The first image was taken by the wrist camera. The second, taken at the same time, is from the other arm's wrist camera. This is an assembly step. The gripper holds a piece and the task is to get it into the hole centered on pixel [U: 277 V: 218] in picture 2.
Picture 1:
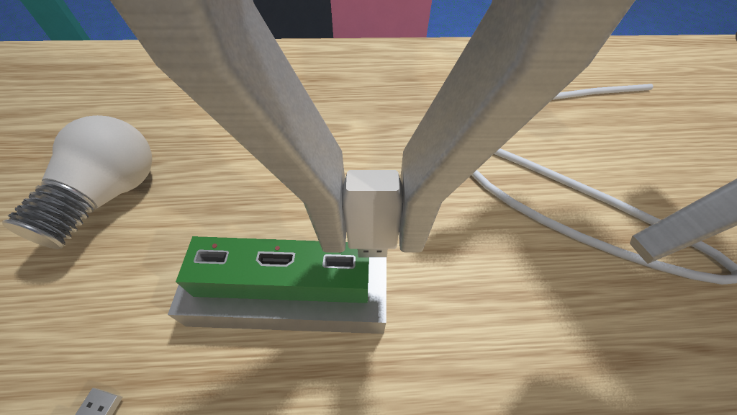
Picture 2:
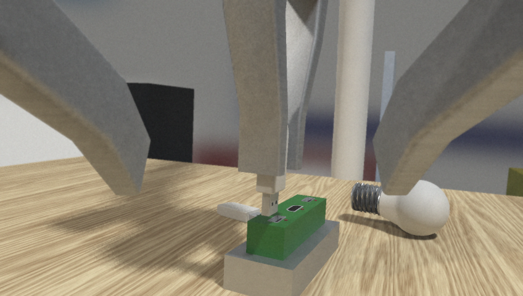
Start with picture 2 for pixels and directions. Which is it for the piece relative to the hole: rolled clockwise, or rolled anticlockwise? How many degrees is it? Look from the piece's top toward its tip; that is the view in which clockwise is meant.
2 degrees anticlockwise
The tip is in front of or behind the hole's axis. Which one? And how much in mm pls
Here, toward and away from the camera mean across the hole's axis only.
13.6 mm in front
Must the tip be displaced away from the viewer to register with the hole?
yes
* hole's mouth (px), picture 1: [339, 261]
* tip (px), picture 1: [372, 252]
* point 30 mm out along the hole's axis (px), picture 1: [334, 224]
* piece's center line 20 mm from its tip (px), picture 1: [372, 227]
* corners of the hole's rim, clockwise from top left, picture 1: [325, 255], [353, 257], [353, 267], [324, 266]
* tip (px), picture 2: [269, 213]
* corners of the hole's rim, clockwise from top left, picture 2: [268, 220], [277, 215], [285, 216], [276, 222]
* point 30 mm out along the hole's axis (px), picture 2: [279, 164]
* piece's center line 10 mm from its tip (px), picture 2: [270, 194]
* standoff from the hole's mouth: 6.5 mm
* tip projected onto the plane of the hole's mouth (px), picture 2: [268, 225]
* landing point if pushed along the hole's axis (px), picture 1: [372, 259]
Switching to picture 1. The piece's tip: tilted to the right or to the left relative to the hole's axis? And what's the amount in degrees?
1 degree right
